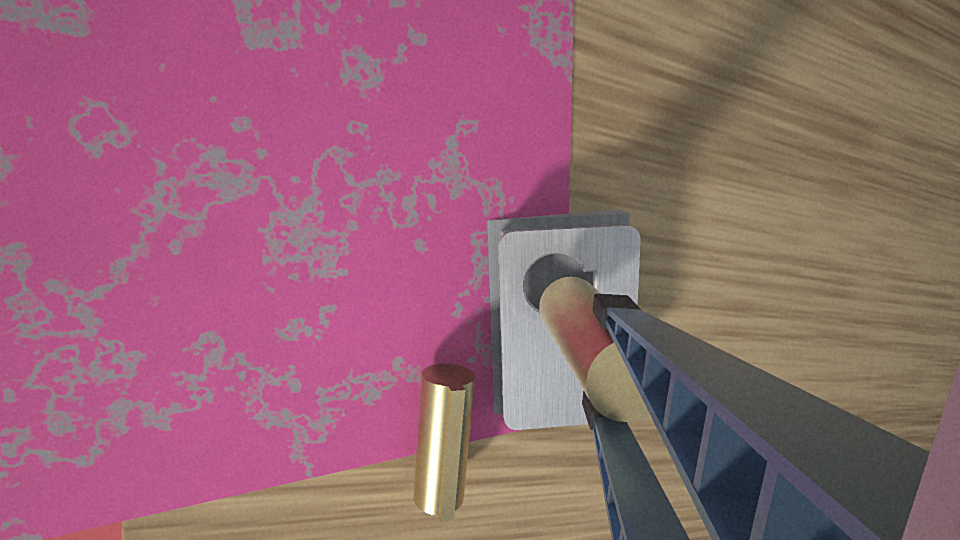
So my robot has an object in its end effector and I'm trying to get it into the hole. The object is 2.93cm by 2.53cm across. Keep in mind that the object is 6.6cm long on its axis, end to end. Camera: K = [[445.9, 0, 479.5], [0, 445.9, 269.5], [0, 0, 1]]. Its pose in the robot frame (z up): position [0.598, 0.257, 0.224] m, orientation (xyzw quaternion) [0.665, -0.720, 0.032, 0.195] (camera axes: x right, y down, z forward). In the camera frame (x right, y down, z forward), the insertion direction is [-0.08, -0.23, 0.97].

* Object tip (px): x=569, y=306
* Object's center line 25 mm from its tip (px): x=587, y=327
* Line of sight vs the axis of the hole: 21.0°
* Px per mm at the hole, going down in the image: 2.1
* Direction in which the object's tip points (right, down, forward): [-0.07, -0.23, 0.97]
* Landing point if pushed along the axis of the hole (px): x=557, y=292
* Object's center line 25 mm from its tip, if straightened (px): x=588, y=327

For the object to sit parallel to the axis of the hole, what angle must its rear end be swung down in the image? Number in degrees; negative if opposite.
+0.2

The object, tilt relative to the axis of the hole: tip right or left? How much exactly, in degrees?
0.9° right

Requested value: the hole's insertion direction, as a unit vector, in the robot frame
[0.00, -0.25, -0.97]

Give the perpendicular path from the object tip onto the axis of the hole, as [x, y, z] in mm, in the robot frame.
[3.9, 0.7, -0.2]

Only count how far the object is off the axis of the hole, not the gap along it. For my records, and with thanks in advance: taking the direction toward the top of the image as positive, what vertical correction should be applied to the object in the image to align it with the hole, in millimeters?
+3.8 mm

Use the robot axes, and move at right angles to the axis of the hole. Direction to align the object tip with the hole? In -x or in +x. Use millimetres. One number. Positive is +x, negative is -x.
+3.9

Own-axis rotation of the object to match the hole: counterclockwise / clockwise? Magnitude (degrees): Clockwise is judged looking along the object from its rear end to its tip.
5.0° counterclockwise

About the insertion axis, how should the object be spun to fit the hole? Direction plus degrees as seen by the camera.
CCW 5.0°
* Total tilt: 0.9°
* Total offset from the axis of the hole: 4.0 mm
